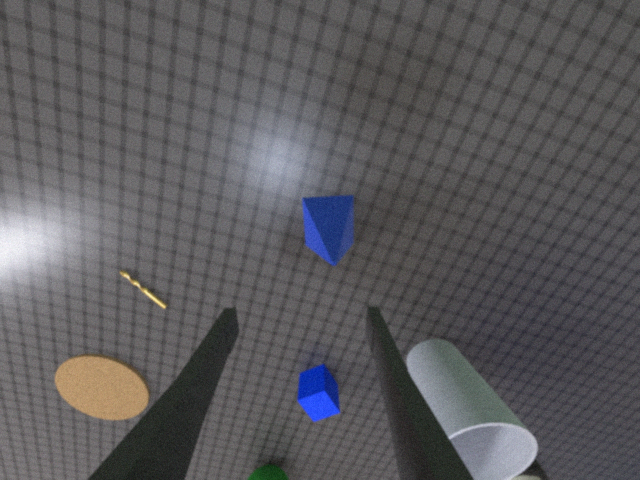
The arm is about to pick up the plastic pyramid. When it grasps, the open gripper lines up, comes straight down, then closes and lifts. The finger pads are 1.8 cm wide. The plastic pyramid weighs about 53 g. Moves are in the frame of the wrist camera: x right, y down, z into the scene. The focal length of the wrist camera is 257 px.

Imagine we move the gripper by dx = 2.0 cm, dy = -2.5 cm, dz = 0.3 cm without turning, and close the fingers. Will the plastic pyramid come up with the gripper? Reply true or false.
false

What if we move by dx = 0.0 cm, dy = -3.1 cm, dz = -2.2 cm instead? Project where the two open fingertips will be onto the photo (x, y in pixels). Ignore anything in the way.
[223, 268] and [374, 267]

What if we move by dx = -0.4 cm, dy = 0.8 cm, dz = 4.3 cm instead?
[250, 312] and [349, 311]

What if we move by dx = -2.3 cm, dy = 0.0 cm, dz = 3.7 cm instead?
[222, 303] and [324, 302]

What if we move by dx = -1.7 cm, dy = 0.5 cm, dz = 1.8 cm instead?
[219, 318] and [333, 317]
